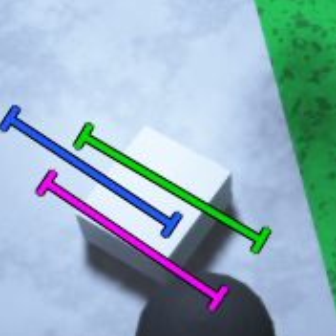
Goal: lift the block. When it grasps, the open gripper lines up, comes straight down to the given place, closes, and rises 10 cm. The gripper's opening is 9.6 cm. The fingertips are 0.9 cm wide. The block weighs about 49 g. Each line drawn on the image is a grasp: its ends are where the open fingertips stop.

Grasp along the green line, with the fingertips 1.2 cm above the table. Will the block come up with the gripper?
Yes.
